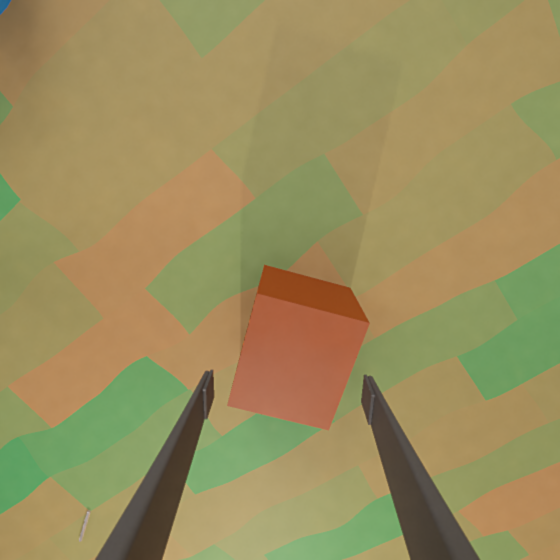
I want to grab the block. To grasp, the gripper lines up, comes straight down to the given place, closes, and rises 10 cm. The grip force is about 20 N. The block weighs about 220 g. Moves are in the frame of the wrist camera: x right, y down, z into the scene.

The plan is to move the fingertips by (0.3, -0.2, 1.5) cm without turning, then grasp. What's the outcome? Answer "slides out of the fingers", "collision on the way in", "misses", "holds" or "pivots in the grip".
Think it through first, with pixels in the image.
Open fingertips: (225, 370) and (361, 374)
Their height above the table: 6.5 cm
Way in: clear.
Between the pads: nothing. They close 0.8 cm short of it.
Answer: misses

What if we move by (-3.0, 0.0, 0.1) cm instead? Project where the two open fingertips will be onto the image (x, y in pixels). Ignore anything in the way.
(151, 383) and (298, 387)

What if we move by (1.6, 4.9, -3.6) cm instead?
(239, 545) and (429, 552)
